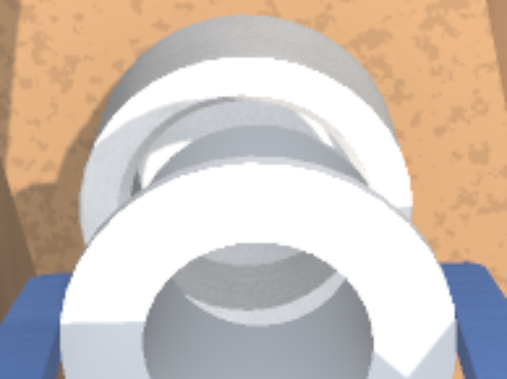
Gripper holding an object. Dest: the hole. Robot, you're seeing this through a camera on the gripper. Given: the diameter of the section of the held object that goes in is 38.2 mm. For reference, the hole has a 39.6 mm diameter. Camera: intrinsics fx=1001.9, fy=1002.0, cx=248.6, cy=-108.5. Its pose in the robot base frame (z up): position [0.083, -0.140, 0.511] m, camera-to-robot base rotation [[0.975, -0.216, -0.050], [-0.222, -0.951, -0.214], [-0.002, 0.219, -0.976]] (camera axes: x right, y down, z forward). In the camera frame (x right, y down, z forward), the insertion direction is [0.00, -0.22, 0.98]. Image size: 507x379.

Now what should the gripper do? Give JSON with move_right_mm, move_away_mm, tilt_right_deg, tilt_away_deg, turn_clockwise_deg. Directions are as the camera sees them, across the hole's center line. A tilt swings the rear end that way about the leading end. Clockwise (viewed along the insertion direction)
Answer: {"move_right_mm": -2.0, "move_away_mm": 4.4, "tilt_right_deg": 1, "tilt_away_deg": 0, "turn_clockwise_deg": 0}
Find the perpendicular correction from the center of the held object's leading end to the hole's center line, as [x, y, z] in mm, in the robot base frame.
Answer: [-2.9, -3.8, 0.0]
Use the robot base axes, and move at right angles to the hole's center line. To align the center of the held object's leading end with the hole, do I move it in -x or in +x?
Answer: -x
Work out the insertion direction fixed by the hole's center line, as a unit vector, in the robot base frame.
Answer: [0.00, 0.00, -1.00]
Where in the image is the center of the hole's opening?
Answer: (245, 214)
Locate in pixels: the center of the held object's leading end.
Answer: (258, 239)
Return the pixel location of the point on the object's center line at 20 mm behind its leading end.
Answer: (258, 322)
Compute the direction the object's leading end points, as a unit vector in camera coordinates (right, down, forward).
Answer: [0.01, -0.22, 0.98]
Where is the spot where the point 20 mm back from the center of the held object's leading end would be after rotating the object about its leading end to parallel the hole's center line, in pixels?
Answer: (259, 322)
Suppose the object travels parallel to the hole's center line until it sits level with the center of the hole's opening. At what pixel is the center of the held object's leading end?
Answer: (257, 190)
